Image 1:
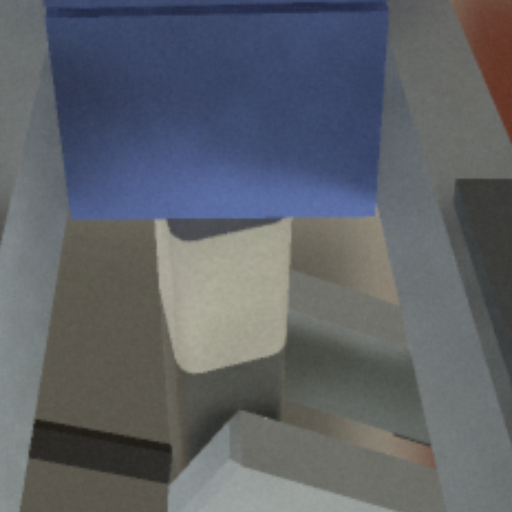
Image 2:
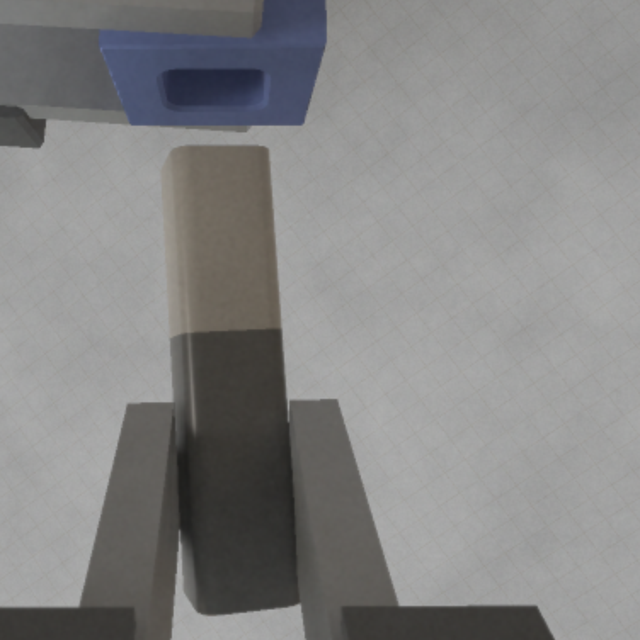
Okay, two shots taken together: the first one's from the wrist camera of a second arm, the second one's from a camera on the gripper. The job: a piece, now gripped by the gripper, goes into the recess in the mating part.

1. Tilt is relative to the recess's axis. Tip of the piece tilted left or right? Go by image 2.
Left
